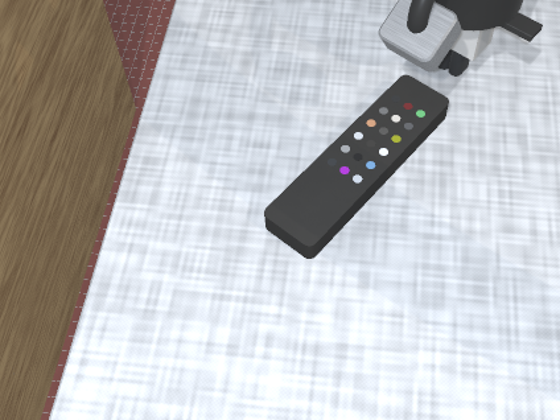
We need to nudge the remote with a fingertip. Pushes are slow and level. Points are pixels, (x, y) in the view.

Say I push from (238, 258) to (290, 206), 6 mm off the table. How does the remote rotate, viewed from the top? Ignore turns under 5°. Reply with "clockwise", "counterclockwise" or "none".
none
